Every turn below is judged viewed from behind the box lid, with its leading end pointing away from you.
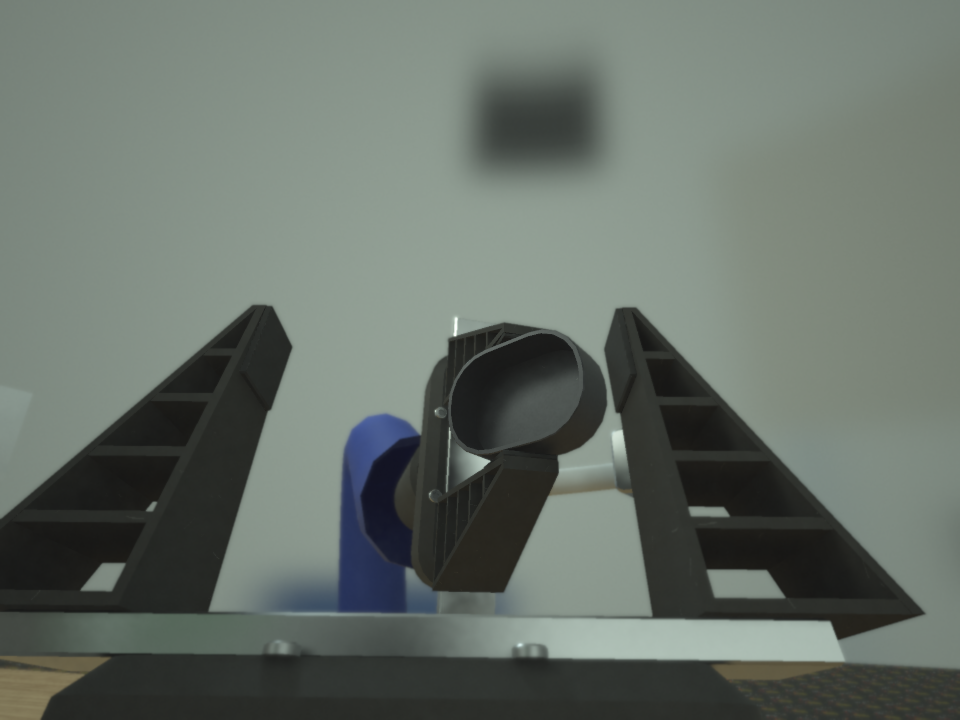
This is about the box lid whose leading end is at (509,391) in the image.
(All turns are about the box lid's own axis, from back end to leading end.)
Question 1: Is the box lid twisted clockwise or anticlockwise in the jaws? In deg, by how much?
Clockwise, 5.0°

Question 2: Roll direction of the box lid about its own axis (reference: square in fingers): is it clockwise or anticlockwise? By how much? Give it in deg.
Clockwise, 5.0°
